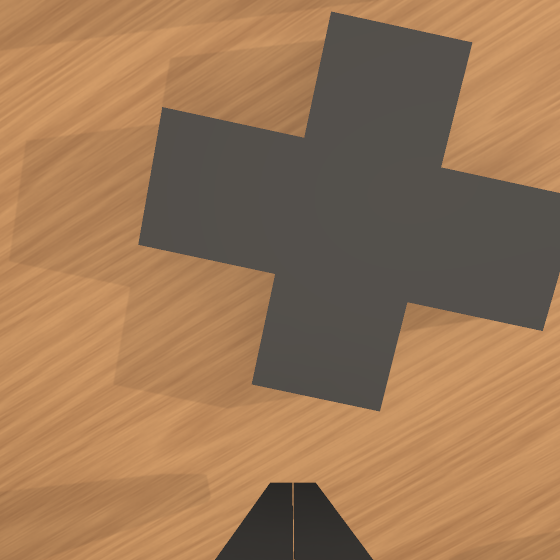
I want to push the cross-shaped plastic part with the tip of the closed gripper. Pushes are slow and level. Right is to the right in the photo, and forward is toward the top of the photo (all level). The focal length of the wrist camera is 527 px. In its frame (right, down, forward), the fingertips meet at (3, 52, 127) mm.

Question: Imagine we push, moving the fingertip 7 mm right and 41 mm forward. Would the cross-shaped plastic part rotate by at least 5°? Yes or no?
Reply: No

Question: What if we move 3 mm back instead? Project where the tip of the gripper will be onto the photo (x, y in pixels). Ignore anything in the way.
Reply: (293, 504)

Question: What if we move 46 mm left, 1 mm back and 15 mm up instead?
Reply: (79, 536)
